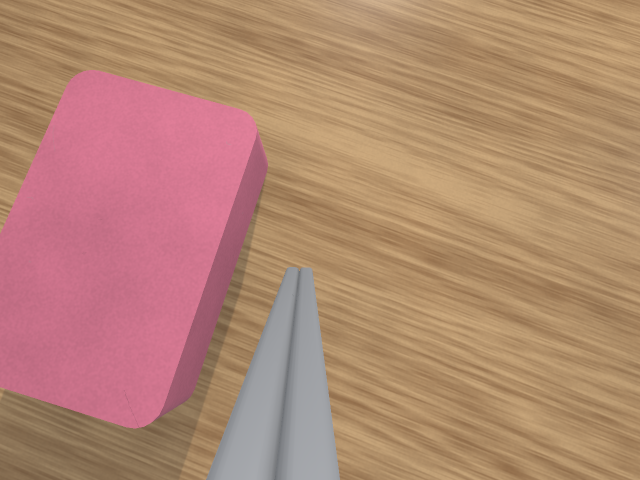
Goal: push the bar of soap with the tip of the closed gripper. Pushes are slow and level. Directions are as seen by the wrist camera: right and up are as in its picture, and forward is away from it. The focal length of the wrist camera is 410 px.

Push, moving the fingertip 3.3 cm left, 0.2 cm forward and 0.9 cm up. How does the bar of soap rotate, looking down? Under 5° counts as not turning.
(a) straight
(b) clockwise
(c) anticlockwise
a
